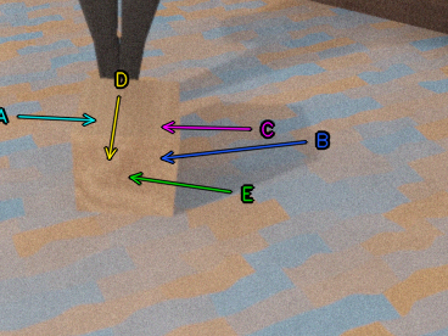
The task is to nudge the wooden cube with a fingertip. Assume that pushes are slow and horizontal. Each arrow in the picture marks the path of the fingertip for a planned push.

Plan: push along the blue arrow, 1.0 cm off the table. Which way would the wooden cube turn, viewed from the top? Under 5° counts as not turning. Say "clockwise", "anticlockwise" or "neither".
neither
